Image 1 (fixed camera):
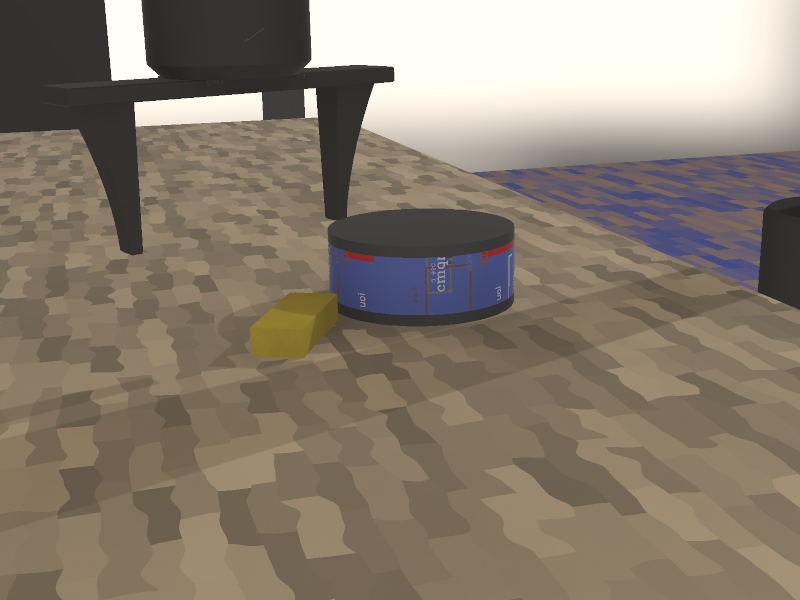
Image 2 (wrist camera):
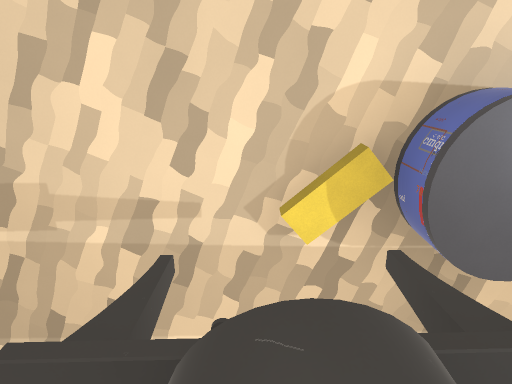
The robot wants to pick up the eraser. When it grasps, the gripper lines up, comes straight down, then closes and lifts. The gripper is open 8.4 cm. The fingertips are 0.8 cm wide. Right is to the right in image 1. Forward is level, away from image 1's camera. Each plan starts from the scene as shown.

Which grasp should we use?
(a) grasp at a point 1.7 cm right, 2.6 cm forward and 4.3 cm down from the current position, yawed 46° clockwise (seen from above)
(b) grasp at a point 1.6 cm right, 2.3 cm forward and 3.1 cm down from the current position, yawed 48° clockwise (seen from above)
(a)

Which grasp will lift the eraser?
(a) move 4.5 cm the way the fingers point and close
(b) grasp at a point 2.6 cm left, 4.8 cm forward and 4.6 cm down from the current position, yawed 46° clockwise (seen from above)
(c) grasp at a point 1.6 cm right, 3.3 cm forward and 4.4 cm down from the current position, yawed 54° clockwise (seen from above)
(c)

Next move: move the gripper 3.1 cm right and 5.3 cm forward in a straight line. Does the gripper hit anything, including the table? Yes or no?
No

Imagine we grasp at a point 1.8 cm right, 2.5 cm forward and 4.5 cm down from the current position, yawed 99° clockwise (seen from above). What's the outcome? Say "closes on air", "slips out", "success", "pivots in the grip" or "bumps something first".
success

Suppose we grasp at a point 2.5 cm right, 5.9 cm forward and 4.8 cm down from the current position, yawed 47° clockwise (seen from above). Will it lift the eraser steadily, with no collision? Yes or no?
No
